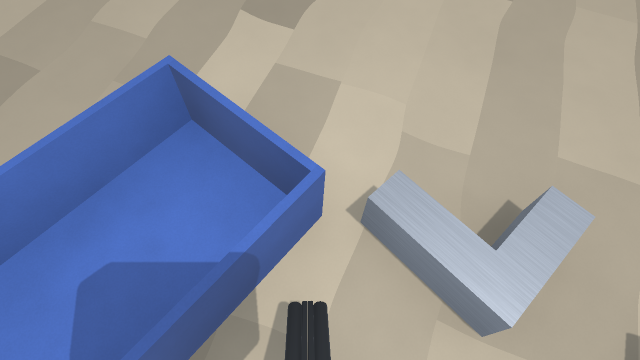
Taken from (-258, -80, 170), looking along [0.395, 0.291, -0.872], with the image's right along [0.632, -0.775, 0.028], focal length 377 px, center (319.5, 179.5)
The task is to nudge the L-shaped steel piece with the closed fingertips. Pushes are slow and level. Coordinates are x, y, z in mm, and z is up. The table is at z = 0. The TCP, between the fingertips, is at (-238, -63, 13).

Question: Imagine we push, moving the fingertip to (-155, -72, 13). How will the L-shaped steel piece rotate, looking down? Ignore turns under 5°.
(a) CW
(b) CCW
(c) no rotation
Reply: a

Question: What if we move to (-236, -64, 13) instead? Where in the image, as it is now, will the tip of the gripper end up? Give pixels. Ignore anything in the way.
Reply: (314, 314)

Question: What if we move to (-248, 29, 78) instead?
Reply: (59, 107)

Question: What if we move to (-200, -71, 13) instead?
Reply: (379, 257)

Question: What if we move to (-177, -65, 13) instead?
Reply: (396, 211)
